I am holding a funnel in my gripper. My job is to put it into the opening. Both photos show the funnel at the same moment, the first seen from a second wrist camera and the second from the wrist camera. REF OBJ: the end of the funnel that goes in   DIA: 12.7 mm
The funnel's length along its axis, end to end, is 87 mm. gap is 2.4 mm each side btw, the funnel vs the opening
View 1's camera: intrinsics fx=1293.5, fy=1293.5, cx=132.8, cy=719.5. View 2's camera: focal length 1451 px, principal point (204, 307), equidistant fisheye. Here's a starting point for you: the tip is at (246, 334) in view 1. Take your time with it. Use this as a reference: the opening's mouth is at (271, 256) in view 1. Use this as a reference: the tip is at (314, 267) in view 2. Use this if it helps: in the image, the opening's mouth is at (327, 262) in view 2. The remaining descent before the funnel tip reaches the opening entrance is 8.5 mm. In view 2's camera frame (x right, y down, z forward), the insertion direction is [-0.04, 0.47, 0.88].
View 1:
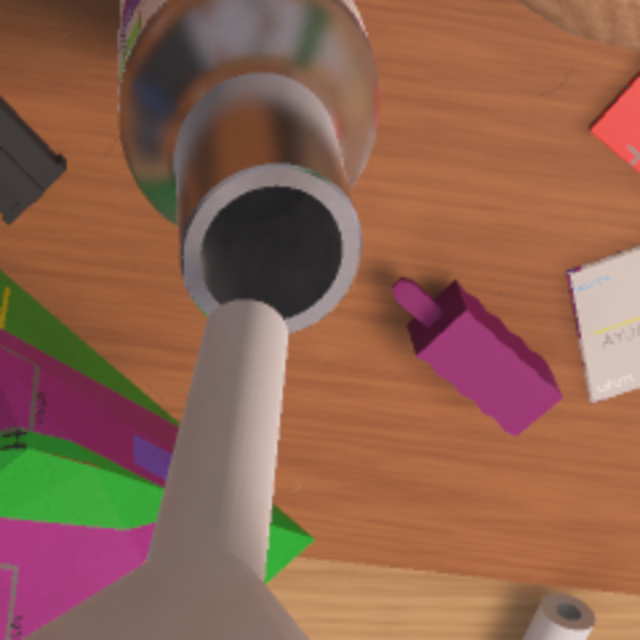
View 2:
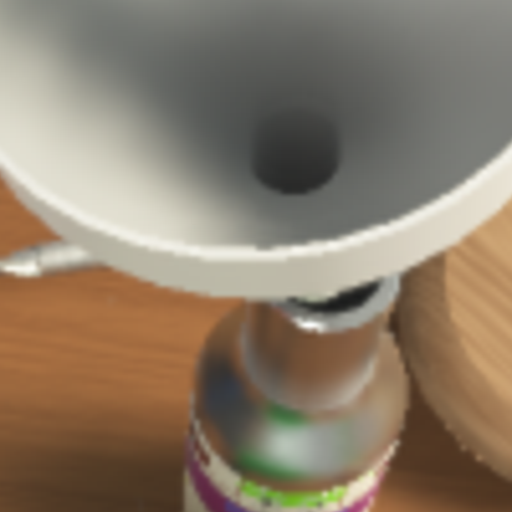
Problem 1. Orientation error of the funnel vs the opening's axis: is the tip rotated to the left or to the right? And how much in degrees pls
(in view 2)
7° right
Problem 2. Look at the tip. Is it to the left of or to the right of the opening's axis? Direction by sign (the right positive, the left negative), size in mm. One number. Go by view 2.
-1.8
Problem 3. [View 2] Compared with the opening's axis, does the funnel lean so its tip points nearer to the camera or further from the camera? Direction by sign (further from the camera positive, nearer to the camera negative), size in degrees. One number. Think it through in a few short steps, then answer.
Tip at (314, 267)
50 mm back along its center line: (289, 116)
If it were straight, that would be at (357, 49)
The difference has a component of 71.5 px nearer to the camera
At about 7.04 px/mm, that's 71.5 / 7.04 = 10.2 mm
Its rear end leans asin(10.2 / 50) = 12° that way, so its tip points further from the camera
Answer: 12
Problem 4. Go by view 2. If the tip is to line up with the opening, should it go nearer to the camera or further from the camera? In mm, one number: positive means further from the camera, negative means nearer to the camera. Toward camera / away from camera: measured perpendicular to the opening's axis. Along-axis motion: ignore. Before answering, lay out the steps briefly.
View 2: tip at (314, 267), opening at (327, 262)
View 1: tip at (246, 334), opening at (271, 256)
Let g be the gap along the axis, d the offset away from view 2's camera, and s the offset to the right in view 2
s ≈ -1.8 mm
In view 2 it looks -1.1 mm out along the axis: 0.51 g + 0.86 d + 0.01 s = -1.1
In view 1 it looks 8.2 mm out along the axis: 0.45 g - 0.8 d + 0.39 s = 8.2
Solving: g = 8.5 mm, d = -6.3 mm
Answer: 6.3
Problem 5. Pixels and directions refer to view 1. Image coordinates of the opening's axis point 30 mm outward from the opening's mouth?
(291, 387)
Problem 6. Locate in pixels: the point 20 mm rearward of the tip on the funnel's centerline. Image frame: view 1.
(226, 449)
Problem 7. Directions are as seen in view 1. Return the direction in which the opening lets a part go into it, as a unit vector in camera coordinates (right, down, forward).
[0.00, -0.72, 0.70]
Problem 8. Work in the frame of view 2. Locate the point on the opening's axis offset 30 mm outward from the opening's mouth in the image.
(352, 149)
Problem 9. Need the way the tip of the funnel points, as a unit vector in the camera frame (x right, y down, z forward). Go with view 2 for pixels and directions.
[0.13, 0.31, 0.94]
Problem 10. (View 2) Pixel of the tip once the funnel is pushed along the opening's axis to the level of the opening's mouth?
(308, 296)
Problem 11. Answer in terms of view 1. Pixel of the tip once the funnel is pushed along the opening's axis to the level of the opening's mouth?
(242, 300)
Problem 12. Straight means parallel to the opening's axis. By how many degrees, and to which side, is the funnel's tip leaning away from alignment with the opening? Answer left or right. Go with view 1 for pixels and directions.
11 degrees, right
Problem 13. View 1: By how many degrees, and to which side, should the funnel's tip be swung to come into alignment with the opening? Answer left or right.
11 degrees, left
